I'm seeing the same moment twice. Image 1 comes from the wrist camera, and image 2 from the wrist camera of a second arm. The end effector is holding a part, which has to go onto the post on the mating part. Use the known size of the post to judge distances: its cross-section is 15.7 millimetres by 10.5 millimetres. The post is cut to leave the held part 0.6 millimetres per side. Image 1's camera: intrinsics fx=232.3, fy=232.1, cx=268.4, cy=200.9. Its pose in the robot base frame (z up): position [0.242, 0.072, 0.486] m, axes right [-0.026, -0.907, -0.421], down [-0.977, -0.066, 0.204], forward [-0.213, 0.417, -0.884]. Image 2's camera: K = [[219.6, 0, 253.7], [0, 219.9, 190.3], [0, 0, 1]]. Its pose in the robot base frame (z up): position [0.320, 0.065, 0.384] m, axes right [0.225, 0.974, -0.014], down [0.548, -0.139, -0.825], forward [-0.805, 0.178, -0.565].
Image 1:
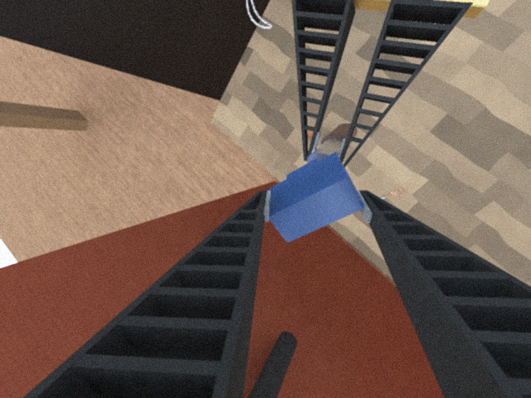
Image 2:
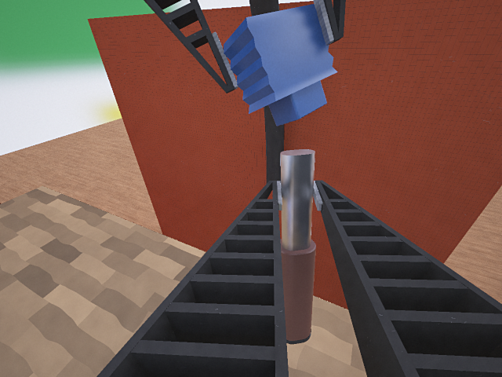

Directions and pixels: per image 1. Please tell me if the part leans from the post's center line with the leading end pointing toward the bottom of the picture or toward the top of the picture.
Up
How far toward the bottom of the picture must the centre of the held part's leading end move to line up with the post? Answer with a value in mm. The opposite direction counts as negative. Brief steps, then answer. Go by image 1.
Leading end at (307, 177), post at (319, 161)
Gap along the axis ≈ 15.4 mm
Pushed straight on, it lands at (314, 169)
Its miss has a component of 8.1 px toward the bottom of the picture
Scale that way ≈ 1.57 px/mm
Offset = 8.1 / 1.57 = 5.2 mm
So: -5.2
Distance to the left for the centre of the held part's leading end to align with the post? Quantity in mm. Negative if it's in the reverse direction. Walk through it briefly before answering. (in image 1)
Leading end at (307, 177), post at (319, 161)
Gap along the axis ≈ 15.4 mm
Pushed straight on, it lands at (314, 169)
Its miss has a component of 4.8 px to the left
Scale that way ≈ 1.61 px/mm
Offset = 4.8 / 1.61 = 3.0 mm
So: -3.0
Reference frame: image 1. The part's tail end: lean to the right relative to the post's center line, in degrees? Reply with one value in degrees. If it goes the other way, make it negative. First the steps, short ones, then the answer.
Leading end at (307, 177)
30 mm back along its center line: (312, 204)
If it were straight, that would be at (290, 197)
The difference has a component of 21.8 px to the right
At about 2.12 px/mm, that's 21.8 / 2.12 = 10.3 mm
Its tail end leans asin(10.3 / 30) = 20° that way, so its leading end points to the left
So: 20
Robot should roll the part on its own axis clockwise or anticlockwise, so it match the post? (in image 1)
clockwise
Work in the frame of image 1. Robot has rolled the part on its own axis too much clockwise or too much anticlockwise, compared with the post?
anticlockwise
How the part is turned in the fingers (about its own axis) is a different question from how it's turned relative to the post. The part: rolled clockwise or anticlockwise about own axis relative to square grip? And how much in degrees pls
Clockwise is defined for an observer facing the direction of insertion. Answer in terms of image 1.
Anticlockwise, 31°
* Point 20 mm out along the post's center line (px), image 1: (311, 171)
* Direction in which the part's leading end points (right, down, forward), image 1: [0.07, -0.51, 0.86]
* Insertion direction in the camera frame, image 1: [0.41, -0.40, 0.82]
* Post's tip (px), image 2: (297, 152)
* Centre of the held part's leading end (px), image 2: (301, 115)
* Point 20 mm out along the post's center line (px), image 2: (298, 104)
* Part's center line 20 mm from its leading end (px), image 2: (285, 69)
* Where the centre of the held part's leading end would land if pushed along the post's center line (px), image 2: (300, 149)
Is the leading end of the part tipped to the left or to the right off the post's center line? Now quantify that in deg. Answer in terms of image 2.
Right, 21°
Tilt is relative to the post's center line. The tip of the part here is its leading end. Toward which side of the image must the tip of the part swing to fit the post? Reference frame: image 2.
Left
